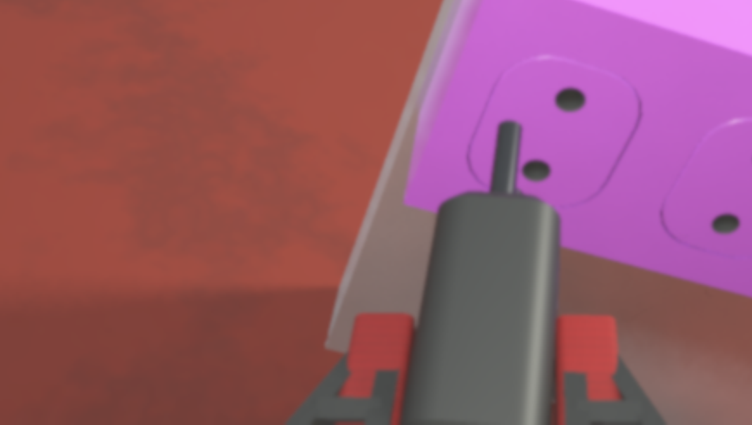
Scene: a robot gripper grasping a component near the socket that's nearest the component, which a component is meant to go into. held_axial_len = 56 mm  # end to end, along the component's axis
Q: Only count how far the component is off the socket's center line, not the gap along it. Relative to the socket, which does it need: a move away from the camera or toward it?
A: away
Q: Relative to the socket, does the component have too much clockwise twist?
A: No.
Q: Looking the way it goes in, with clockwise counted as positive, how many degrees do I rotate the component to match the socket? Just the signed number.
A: +20
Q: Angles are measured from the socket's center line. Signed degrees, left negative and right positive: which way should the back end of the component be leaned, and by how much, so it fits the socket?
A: +4°
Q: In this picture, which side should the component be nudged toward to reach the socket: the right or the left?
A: It should be nudged toward the right.
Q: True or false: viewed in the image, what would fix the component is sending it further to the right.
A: True
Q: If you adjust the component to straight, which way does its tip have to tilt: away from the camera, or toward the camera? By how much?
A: Away from the camera, 11 degrees
